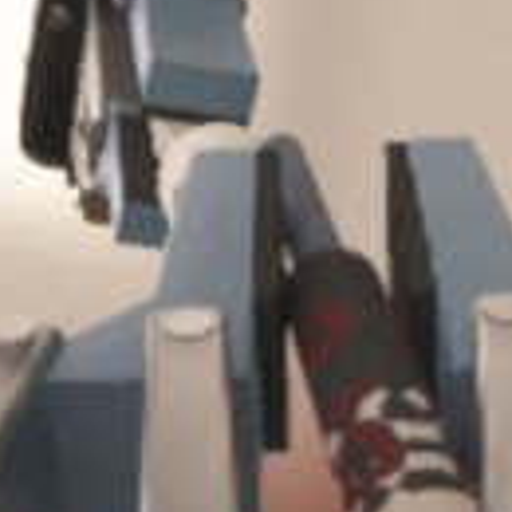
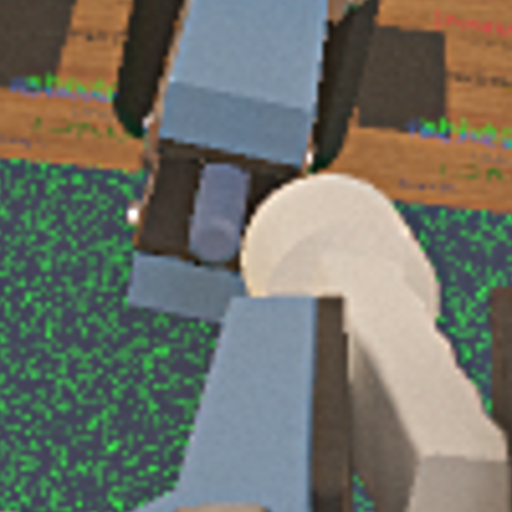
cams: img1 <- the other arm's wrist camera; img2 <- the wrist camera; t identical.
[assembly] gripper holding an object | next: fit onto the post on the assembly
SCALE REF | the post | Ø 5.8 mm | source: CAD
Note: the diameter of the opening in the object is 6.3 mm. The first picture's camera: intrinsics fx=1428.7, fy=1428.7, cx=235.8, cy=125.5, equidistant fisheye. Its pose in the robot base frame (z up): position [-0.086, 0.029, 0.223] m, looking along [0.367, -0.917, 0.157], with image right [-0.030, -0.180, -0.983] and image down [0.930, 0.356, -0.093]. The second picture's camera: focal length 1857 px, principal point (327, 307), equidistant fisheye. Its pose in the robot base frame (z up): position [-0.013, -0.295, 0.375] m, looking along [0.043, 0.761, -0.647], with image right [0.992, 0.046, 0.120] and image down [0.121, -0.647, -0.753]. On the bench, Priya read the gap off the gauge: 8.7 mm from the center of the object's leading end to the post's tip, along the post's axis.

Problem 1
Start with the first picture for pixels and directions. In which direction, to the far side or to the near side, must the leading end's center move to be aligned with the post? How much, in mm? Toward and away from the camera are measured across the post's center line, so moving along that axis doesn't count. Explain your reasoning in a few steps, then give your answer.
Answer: The first picture: leading end at (236, 209), post at (279, 151)
The second picture: leading end at (323, 253), post at (213, 244)
Let g be the gap along the axis, d the offset away from the first picture's camera, and s the offset to the right in the first picture
s ≈ -7.5 mm
In the first picture it looks -5.2 mm out along the axis: 0.41 g - 0.91 d - 0.05 s = -5.2
In the second picture it looks -1.1 mm out along the axis: 0.37 g + 0.24 d + 0.9 s = -1.1
Solving: g = 8.7 mm, d = 10.1 mm
Final answer: 10.1 mm to the near side
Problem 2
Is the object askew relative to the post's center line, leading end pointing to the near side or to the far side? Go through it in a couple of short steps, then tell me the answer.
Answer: Leading end at (236, 209)
50 mm back along its center line: (186, 135)
If it were straight, that would be at (202, 82)
The difference has a component of 44.0 px to the far side
At about 5.57 px/mm, that's 44.0 / 5.57 = 7.9 mm
Its back end leans asin(7.9 / 50) = 9° that way, so its leading end points to the near side
Final answer: near side
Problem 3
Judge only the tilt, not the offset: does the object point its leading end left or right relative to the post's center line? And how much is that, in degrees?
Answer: 6° right
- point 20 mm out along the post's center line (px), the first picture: (258, 96)
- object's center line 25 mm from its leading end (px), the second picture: (370, 344)
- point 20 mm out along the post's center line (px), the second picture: (200, 316)
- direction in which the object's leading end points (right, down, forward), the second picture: [-0.18, -0.37, 0.91]
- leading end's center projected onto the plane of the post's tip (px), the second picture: (324, 223)
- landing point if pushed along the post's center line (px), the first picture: (244, 237)
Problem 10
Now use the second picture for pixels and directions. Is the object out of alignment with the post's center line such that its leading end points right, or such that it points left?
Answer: left
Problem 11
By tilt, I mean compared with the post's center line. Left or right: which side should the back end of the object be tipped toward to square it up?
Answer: Left
